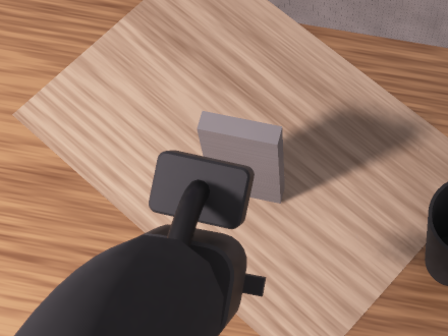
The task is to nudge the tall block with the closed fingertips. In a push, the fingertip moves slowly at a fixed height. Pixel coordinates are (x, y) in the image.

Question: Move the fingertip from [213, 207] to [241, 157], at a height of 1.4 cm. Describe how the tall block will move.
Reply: It slides, and turns clockwise by about 55° (seen from above).

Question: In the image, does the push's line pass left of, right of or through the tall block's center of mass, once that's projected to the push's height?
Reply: Left of it
